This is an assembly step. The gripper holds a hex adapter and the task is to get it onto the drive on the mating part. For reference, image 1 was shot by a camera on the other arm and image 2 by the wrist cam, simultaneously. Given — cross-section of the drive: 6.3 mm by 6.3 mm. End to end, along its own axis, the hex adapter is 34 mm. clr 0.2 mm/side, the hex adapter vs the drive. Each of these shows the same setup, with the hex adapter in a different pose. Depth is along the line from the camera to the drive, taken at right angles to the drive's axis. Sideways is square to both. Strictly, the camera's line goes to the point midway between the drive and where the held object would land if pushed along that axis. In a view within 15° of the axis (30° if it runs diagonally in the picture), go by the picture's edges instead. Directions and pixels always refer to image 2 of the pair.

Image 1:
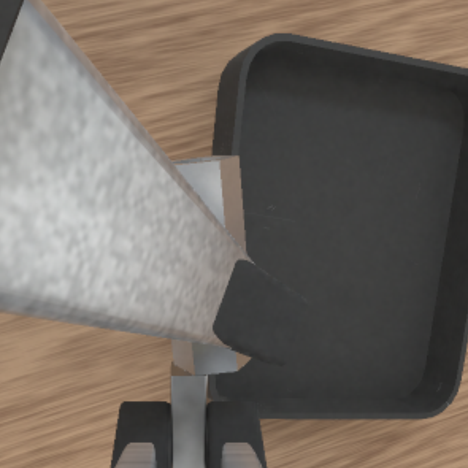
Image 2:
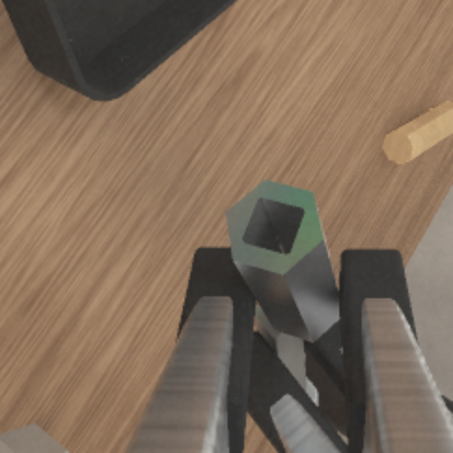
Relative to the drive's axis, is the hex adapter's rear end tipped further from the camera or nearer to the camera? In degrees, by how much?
nearer, 1 degree
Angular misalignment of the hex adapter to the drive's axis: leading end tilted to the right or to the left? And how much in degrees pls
right, 6 degrees
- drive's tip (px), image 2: x=277, y=313

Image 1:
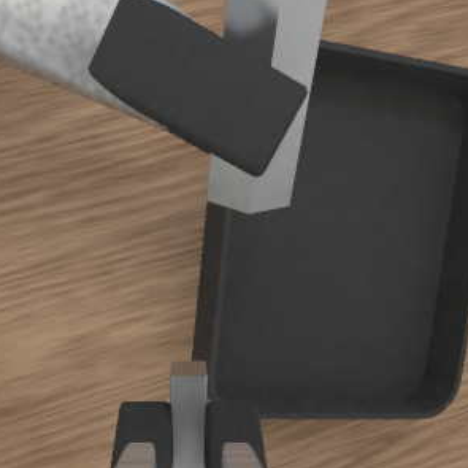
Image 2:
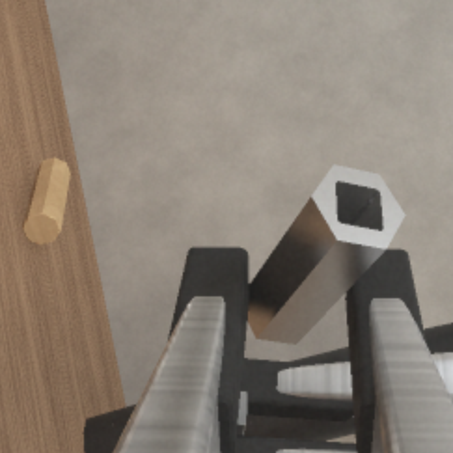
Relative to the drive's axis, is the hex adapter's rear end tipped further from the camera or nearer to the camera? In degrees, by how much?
further, 6 degrees
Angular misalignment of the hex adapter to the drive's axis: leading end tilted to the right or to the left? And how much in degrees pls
left, 14 degrees
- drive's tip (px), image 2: x=230, y=407

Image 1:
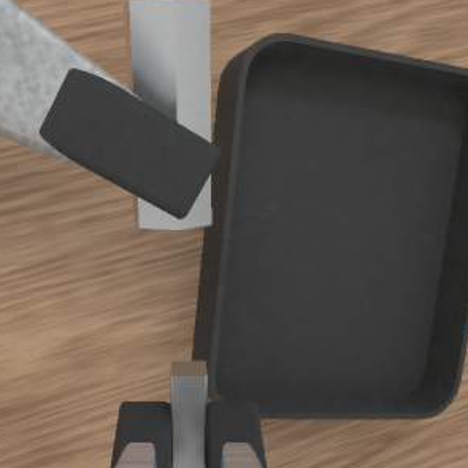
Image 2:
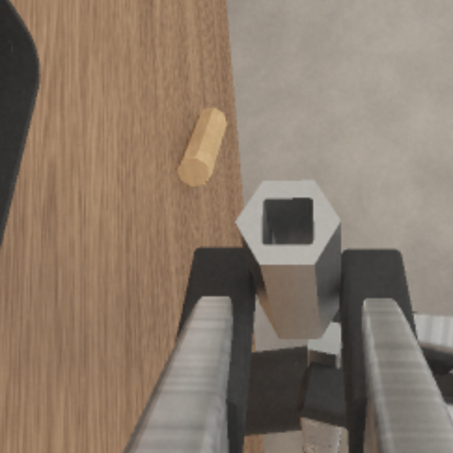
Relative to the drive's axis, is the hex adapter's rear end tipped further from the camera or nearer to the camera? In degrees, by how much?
nearer, 1 degree
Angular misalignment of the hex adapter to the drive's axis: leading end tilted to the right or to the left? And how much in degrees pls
right, 2 degrees
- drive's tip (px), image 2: x=325, y=336

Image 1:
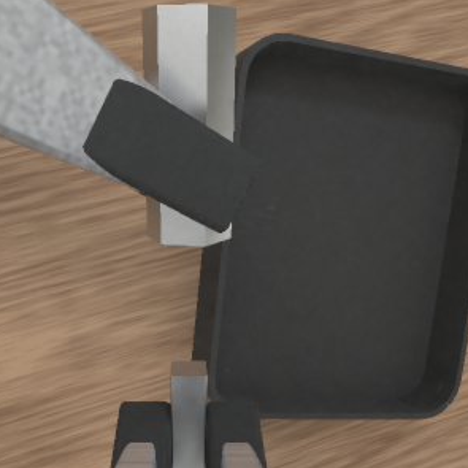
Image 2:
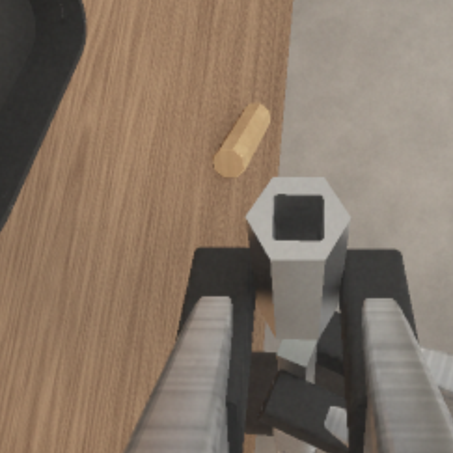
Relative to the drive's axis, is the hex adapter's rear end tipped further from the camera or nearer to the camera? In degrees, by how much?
0 degrees
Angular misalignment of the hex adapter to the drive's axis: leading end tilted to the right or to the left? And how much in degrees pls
0 degrees
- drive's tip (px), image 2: x=297, y=346

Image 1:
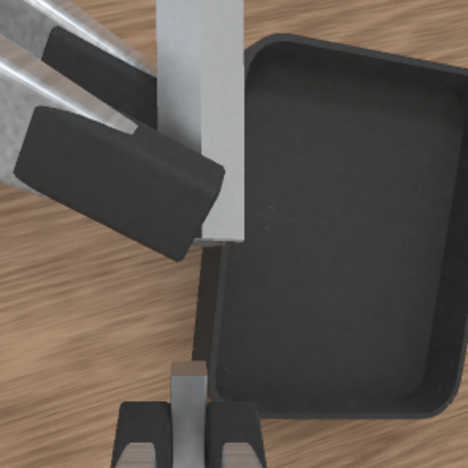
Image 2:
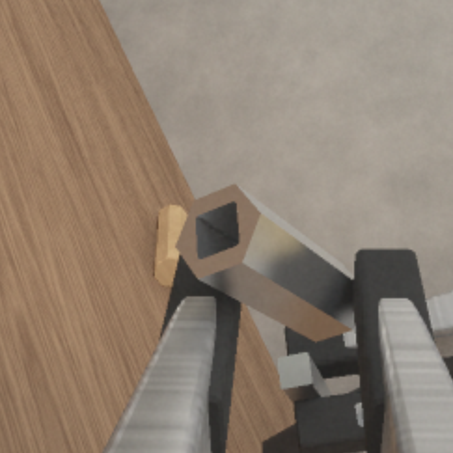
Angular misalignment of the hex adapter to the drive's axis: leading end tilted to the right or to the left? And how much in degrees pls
right, 17 degrees
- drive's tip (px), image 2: x=294, y=370

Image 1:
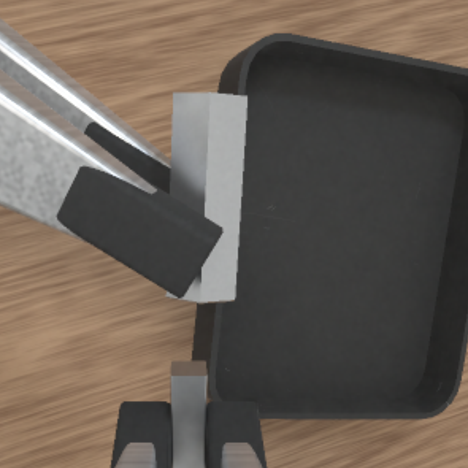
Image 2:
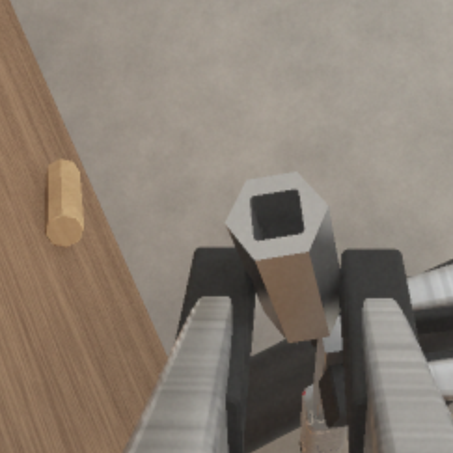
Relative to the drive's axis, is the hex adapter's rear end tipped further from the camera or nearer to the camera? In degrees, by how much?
further, 1 degree
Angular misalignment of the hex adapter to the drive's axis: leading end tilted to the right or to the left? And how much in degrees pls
right, 7 degrees
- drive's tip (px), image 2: x=339, y=333
